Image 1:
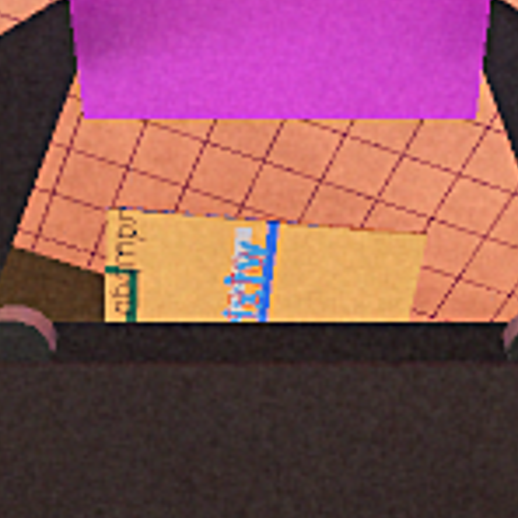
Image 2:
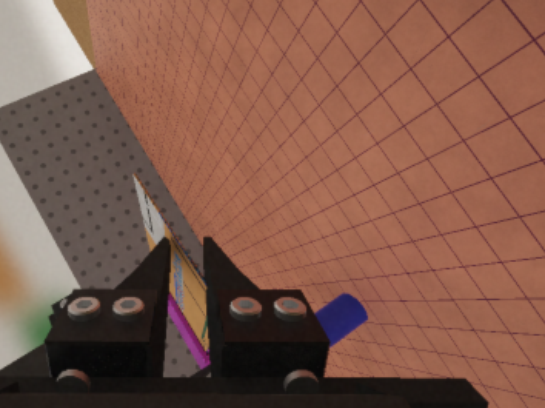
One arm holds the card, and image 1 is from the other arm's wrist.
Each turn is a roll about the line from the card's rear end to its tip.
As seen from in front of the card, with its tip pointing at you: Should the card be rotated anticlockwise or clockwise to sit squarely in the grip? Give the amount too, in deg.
31.4 deg anticlockwise

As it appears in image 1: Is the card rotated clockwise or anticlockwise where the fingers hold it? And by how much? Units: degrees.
31.4 deg clockwise
